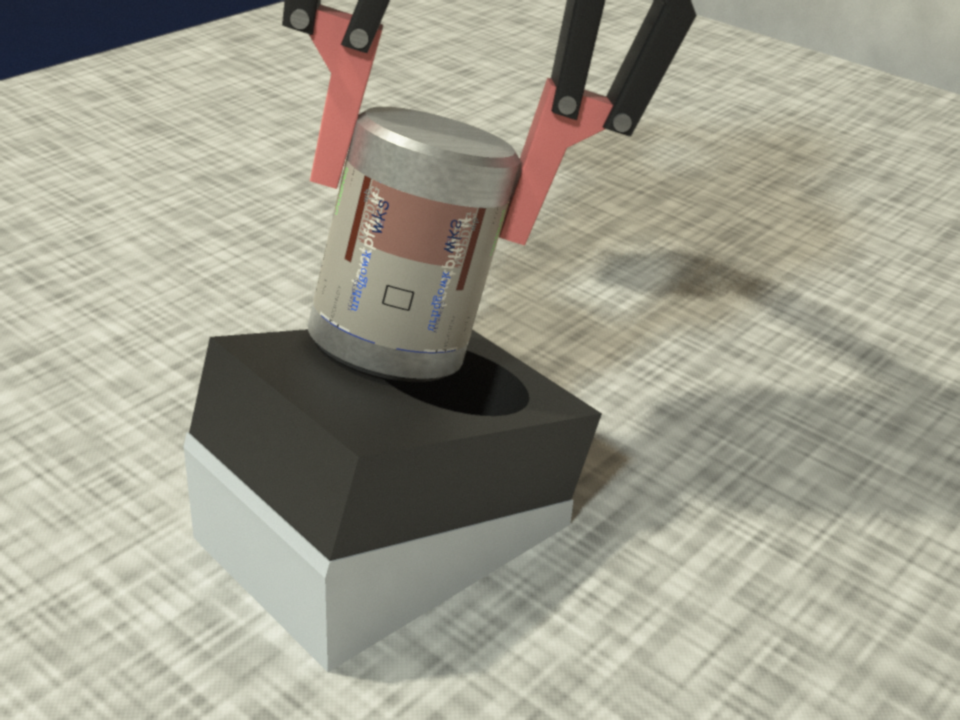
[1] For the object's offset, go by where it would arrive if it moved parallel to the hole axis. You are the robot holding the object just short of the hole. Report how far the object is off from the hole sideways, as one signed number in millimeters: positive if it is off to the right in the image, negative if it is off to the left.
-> -20 mm
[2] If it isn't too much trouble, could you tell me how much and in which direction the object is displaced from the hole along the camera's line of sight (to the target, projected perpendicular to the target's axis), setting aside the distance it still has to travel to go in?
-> 3 mm away from the camera
